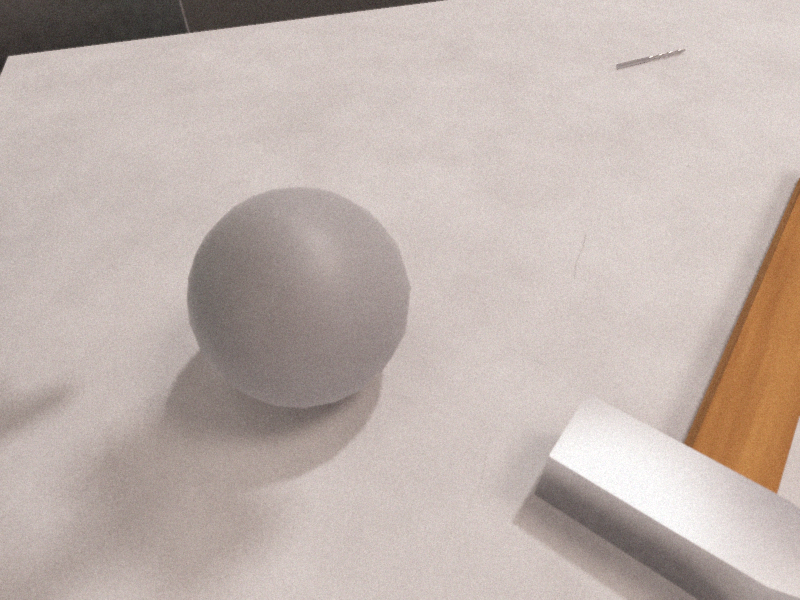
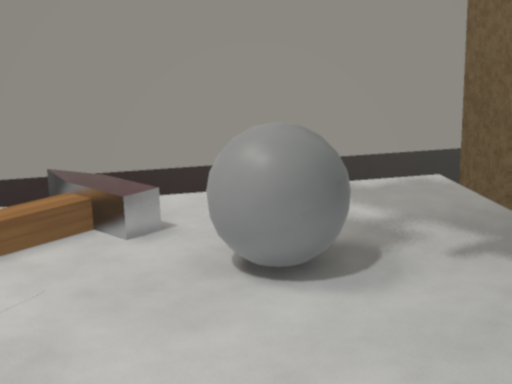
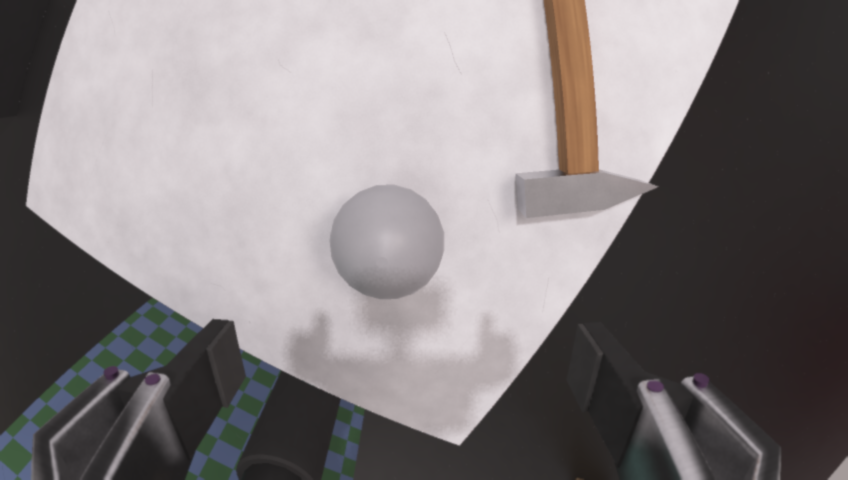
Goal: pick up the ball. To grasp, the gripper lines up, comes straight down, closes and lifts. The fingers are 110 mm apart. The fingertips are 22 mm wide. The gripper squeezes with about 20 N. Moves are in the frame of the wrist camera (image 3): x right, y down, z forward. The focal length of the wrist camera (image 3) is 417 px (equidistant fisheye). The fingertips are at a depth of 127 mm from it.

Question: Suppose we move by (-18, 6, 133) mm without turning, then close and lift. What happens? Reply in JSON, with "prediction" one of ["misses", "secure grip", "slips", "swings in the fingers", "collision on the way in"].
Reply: {"prediction": "slips"}

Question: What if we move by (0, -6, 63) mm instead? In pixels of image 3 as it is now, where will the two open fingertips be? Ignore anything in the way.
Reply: (294, 305) and (527, 306)
